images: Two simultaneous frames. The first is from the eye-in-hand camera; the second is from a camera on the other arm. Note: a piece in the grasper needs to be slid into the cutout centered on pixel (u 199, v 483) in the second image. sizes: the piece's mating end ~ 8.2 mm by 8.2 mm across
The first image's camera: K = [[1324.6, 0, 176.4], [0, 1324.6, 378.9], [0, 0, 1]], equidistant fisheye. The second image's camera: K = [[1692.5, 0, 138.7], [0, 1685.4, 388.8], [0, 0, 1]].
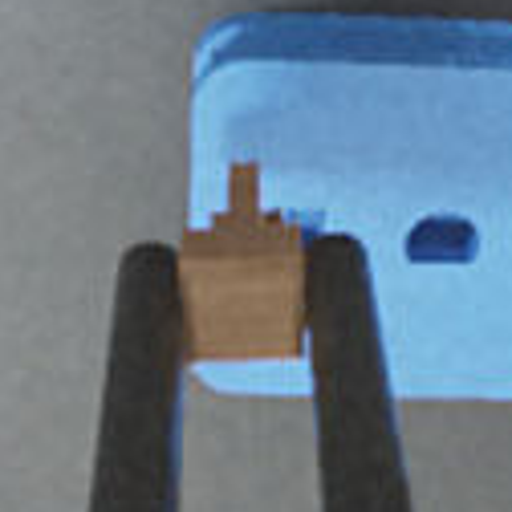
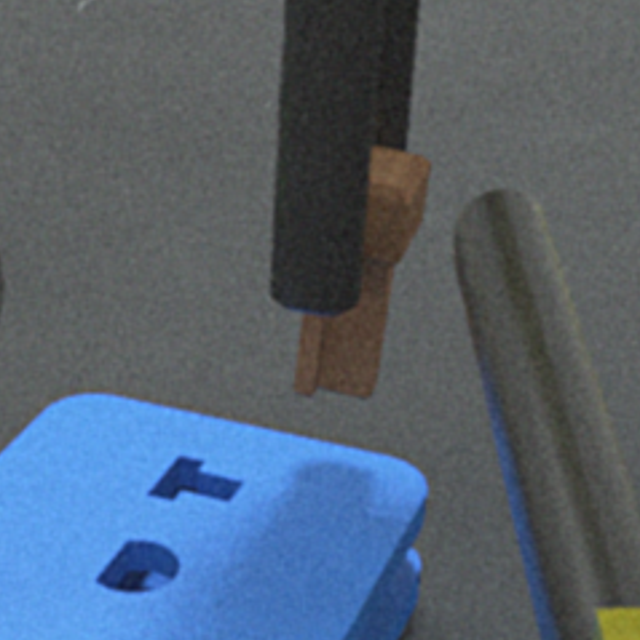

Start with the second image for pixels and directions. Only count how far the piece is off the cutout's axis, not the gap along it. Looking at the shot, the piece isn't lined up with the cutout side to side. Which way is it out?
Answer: Right
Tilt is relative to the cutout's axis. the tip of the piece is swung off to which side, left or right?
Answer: left
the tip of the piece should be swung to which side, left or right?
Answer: right
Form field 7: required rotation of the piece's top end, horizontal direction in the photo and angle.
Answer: Left, 4°
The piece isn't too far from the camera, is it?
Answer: Yes, it is.
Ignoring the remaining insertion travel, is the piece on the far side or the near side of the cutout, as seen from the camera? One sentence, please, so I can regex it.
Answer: It is on the far side.
